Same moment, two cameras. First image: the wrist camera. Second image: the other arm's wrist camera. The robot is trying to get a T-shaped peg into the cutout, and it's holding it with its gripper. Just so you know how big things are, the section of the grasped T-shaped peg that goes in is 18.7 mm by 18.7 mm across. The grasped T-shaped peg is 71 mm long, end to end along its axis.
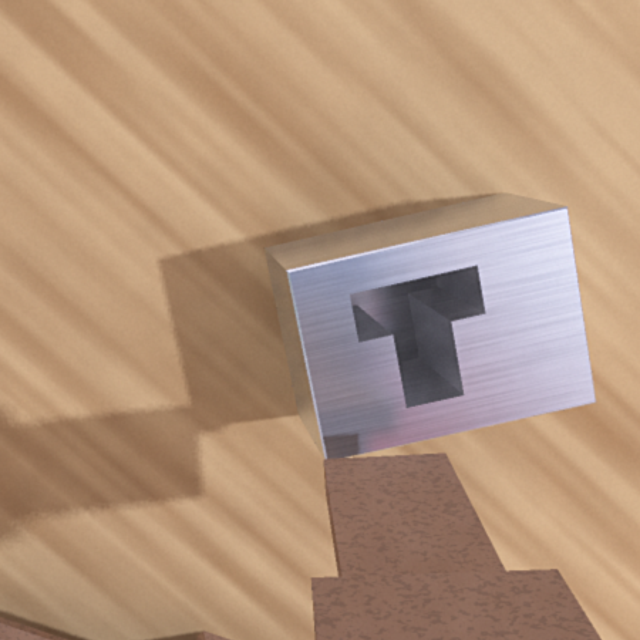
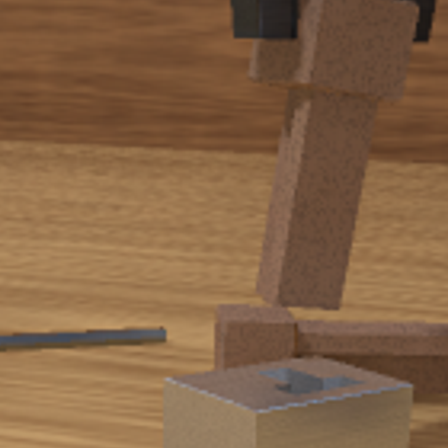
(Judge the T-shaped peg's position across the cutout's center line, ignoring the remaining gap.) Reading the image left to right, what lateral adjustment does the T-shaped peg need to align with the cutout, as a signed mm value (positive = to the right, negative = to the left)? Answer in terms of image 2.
+4.3 mm
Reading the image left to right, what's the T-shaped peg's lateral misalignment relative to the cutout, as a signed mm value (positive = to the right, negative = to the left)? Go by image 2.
-4.3 mm
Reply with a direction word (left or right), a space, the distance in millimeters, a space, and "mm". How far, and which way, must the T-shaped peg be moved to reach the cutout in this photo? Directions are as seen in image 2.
right 4.3 mm
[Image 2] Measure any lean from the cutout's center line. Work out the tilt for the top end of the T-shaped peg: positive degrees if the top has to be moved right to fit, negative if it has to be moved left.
-7°
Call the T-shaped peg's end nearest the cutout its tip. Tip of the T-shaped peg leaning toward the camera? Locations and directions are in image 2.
Yes
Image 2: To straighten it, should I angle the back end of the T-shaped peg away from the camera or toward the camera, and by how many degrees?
Toward the camera, 4 degrees
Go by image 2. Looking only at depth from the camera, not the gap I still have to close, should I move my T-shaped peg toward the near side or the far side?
Toward the near side.
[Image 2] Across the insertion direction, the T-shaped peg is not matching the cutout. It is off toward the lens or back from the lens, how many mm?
Back from the lens, 25.7 mm.
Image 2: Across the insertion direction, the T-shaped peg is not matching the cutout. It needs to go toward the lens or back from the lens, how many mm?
Toward the lens, 25.7 mm.
